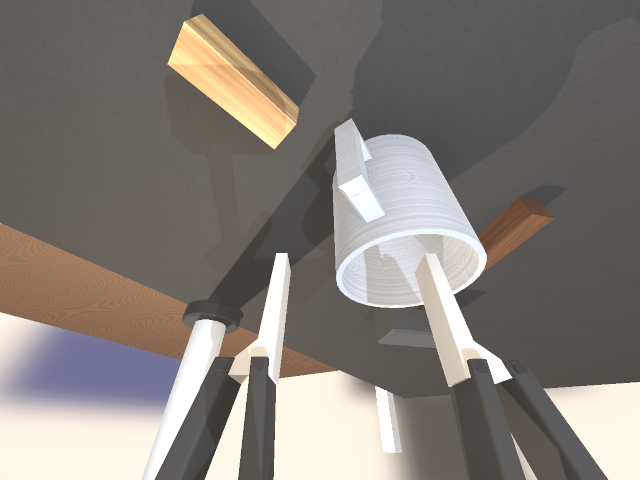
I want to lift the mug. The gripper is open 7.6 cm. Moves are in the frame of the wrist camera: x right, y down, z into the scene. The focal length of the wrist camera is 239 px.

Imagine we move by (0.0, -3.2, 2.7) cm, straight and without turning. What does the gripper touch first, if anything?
Nothing

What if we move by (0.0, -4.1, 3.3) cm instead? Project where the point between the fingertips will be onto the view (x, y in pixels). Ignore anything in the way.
(347, 201)

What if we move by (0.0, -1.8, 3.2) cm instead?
(347, 233)

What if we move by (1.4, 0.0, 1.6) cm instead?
(372, 261)

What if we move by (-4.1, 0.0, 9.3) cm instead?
(298, 254)

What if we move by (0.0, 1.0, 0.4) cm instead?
(353, 280)

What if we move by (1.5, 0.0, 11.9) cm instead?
(352, 252)

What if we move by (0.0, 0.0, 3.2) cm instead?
(348, 259)

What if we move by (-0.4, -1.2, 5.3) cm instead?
(340, 241)
